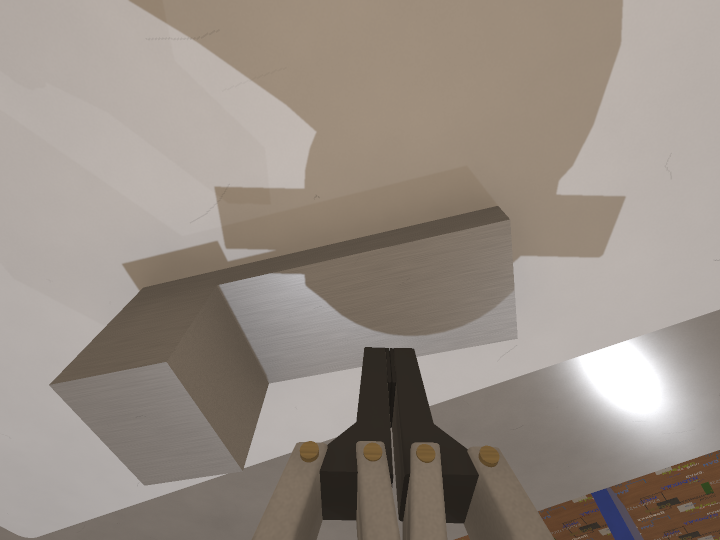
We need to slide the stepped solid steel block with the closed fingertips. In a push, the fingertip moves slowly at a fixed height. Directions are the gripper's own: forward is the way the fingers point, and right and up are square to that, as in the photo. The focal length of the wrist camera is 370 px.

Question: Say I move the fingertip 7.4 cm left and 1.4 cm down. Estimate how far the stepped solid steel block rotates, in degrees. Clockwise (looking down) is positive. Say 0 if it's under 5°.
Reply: 0
